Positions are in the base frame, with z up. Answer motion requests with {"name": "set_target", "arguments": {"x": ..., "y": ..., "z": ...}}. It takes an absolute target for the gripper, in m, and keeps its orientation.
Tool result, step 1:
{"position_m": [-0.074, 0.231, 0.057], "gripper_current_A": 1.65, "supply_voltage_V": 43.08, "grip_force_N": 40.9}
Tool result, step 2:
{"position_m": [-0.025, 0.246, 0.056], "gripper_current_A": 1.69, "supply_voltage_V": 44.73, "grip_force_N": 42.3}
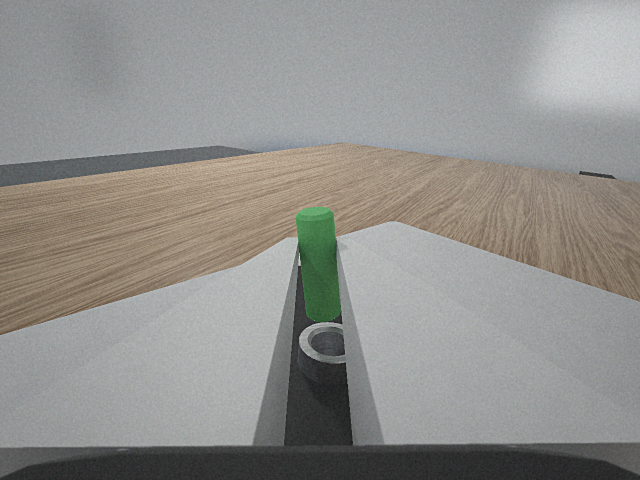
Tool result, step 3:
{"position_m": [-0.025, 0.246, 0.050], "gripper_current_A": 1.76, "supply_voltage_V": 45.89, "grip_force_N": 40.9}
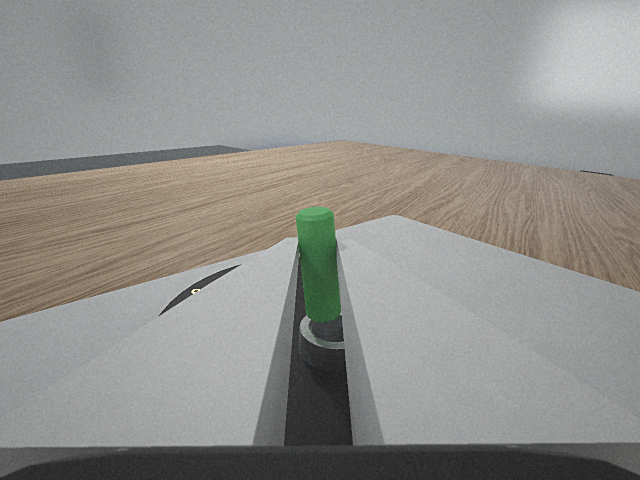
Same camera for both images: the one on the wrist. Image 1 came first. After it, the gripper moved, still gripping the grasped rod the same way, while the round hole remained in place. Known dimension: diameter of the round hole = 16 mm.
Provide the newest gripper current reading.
1.76 A
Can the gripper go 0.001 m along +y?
{"name": "set_target", "arguments": {"x": -0.025, "y": 0.247, "z": 0.050}}
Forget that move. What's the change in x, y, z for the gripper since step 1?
[0.049, 0.015, -0.007]
